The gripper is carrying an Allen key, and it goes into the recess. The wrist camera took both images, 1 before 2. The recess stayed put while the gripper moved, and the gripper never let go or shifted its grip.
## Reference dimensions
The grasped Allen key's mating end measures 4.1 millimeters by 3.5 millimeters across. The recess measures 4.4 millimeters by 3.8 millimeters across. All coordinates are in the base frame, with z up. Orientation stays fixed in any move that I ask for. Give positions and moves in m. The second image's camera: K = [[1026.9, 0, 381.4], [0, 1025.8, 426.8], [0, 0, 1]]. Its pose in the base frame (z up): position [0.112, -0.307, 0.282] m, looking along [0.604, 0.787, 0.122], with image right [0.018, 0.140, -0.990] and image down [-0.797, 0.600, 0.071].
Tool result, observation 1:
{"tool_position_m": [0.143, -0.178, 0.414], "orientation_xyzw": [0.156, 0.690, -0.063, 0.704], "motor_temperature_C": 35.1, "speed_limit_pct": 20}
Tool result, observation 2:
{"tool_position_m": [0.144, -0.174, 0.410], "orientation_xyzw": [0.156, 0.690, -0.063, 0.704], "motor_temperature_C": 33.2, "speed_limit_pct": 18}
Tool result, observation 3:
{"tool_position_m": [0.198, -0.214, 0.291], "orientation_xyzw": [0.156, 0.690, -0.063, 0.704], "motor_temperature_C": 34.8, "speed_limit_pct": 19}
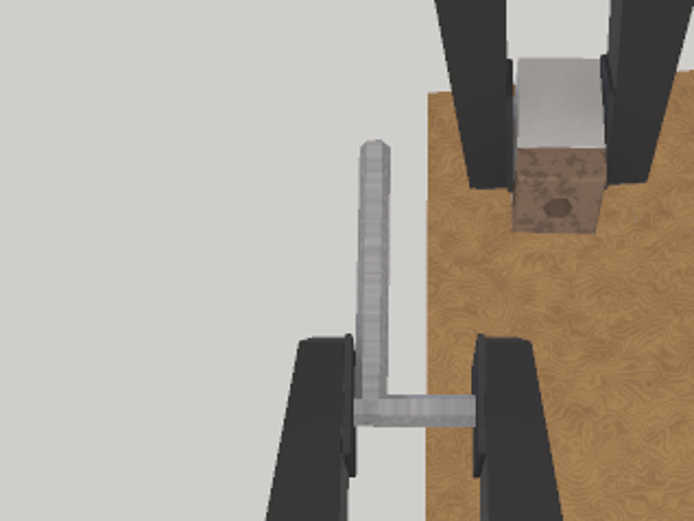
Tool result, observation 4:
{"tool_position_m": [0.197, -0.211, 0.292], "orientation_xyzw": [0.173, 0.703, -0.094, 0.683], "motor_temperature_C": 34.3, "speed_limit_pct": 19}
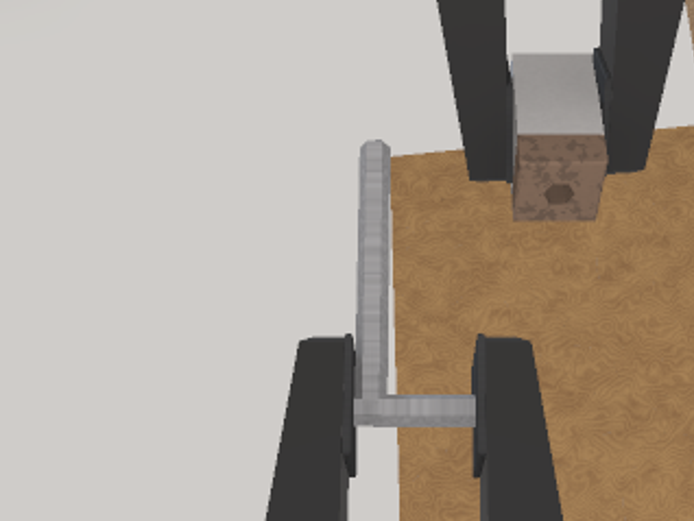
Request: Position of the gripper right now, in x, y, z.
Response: [0.197, -0.211, 0.292]
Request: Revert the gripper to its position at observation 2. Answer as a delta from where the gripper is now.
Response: [-0.053, 0.037, 0.118]
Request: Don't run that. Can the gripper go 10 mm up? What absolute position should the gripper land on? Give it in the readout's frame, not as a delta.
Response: [0.197, -0.211, 0.302]
